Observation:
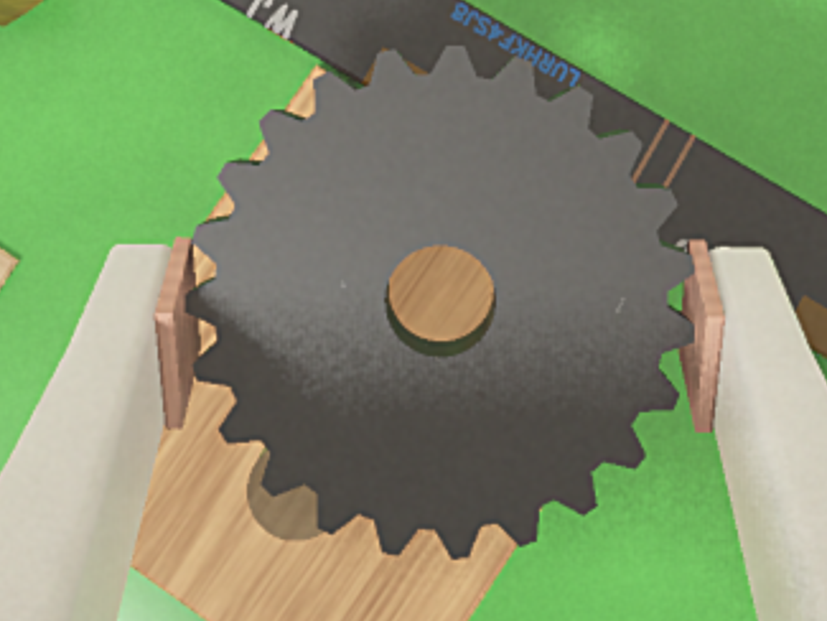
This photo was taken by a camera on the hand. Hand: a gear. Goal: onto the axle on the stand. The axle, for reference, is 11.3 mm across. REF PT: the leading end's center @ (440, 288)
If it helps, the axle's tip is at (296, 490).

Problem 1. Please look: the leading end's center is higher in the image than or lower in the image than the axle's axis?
Higher
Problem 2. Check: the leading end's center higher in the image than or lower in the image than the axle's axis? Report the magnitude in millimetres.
22.7 mm higher
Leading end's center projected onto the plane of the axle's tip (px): (438, 287)
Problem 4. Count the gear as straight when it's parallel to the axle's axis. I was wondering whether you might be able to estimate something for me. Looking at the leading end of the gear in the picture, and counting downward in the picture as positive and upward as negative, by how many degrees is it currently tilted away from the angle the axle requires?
-6°
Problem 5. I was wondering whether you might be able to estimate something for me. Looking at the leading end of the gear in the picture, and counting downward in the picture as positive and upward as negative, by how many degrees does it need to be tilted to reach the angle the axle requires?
+6°
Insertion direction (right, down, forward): [-0.04, 0.13, 0.99]
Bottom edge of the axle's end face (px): (295, 541)
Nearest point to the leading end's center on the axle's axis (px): (293, 499)
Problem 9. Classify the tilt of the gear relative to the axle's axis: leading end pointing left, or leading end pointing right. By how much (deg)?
3° right
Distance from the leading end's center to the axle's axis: 27.9 mm
